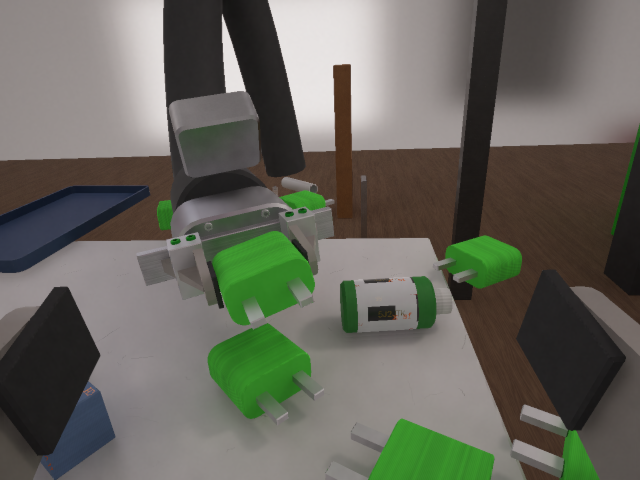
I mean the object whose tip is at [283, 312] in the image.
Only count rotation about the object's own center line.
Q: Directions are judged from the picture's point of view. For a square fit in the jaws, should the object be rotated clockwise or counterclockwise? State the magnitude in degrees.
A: Clockwise, 8°

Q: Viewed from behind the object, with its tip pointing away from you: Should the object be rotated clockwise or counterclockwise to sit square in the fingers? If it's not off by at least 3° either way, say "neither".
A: Counterclockwise

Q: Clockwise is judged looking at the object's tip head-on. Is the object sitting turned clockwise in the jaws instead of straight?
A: No

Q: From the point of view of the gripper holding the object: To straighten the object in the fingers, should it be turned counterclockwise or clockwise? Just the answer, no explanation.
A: Counterclockwise
